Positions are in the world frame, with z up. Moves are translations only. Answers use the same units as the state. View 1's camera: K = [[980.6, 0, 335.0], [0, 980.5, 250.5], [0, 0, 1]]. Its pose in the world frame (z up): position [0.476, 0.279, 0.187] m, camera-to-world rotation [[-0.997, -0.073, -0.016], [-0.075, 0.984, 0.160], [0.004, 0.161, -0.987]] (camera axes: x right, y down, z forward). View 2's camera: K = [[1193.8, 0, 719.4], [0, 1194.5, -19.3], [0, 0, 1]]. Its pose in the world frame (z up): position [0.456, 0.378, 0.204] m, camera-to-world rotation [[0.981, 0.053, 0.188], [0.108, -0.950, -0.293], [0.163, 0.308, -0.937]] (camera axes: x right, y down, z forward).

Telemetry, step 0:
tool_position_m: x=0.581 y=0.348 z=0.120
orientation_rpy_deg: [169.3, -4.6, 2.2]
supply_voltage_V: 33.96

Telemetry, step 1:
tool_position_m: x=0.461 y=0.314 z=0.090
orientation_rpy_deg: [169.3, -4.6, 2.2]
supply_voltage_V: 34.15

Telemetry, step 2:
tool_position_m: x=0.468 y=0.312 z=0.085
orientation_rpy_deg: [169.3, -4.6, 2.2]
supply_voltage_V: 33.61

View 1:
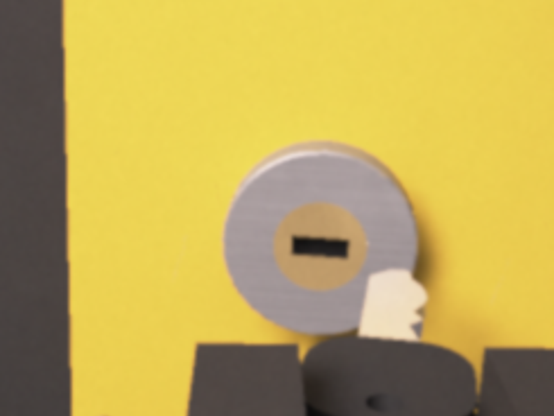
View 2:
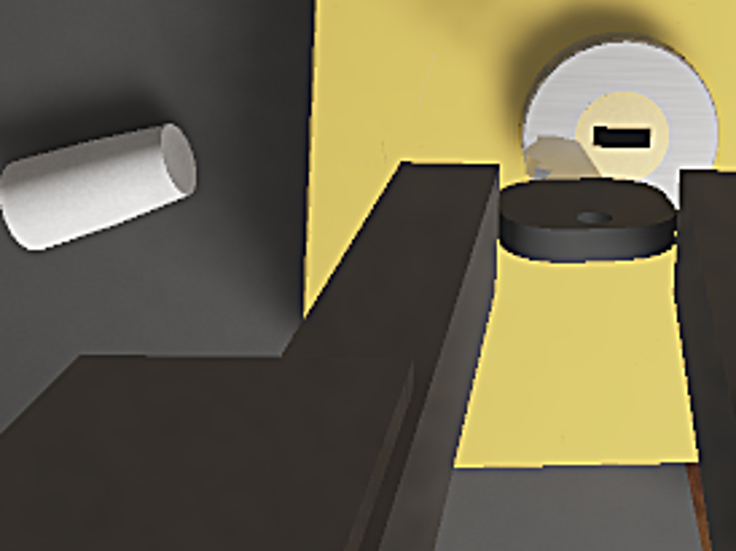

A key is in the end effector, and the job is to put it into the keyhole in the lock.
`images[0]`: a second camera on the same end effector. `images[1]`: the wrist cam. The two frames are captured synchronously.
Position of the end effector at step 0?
x=0.581 y=0.348 z=0.120

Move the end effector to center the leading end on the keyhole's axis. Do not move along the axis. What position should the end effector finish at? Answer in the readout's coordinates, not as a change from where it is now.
x=0.480 y=0.311 z=0.085

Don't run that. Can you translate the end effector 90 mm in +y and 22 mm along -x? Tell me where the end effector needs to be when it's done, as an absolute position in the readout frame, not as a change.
x=0.446 y=0.402 z=0.085
